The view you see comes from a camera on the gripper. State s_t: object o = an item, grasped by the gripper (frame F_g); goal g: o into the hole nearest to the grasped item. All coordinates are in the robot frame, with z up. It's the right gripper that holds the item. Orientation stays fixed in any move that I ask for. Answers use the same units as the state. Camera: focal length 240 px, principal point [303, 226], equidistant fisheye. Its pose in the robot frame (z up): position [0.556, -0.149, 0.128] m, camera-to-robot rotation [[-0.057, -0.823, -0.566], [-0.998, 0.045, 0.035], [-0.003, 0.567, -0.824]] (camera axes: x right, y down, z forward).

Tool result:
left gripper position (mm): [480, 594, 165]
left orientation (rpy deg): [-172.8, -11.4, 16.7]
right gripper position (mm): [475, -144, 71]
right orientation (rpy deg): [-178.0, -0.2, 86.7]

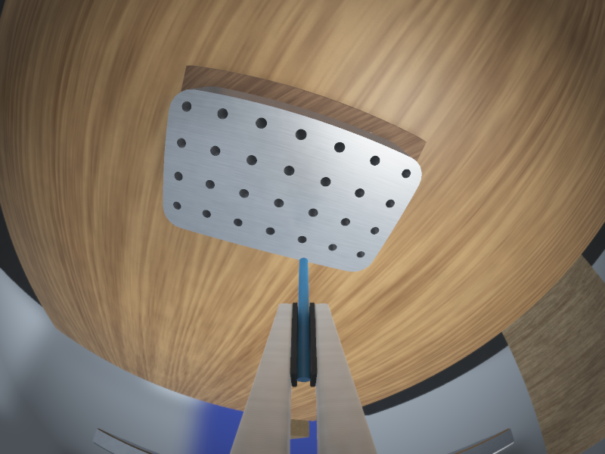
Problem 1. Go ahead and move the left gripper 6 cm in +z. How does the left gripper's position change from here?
[0, 0, 60]
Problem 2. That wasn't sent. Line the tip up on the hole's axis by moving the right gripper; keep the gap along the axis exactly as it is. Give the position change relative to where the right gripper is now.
[0, 1, 0]
